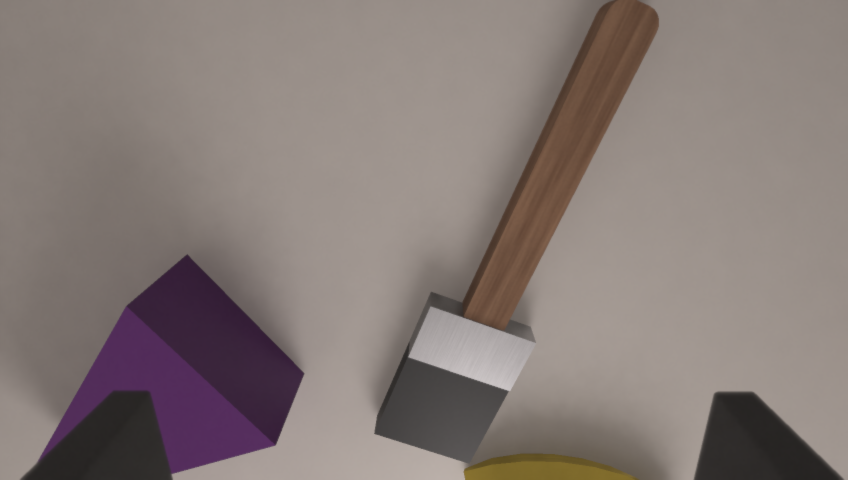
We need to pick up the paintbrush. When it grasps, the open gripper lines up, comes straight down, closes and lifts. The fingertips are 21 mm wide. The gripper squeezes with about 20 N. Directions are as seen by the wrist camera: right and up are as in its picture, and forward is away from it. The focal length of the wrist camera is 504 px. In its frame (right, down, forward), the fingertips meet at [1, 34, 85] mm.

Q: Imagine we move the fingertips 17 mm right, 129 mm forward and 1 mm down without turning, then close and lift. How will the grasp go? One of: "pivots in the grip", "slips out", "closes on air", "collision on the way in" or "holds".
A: holds
